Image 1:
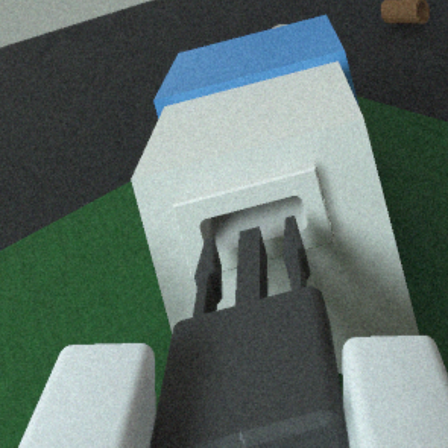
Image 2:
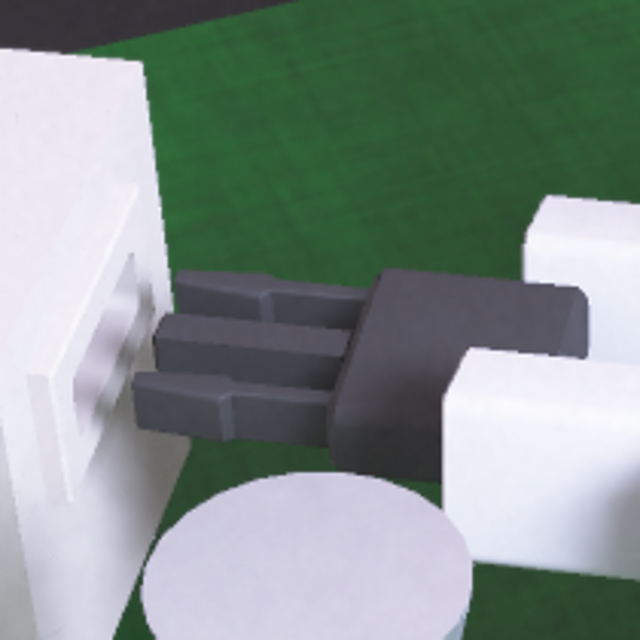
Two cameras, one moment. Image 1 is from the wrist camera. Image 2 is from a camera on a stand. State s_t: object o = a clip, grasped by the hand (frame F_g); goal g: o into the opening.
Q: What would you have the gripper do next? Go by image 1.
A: It's lined up and straight, so push it straight in.
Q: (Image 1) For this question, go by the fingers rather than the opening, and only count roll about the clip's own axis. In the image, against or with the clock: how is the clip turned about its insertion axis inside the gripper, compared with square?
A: against the clock
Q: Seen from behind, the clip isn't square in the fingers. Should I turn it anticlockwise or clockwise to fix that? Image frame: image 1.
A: clockwise
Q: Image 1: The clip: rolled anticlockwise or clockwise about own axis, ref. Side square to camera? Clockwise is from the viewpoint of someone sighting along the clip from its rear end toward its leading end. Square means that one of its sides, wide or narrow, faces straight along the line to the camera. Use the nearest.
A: Anticlockwise
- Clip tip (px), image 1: [253, 241]
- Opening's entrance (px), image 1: [253, 224]
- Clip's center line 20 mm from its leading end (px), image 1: [251, 324]
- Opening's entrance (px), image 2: [106, 342]
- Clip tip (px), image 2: [158, 347]
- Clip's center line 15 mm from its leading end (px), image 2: [304, 362]
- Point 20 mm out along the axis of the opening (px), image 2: [300, 362]
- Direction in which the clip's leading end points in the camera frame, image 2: [-0.99, -0.10, 0.08]
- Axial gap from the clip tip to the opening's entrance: 5.4 mm
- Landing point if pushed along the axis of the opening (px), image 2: [106, 342]
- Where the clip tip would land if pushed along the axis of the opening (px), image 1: [253, 224]
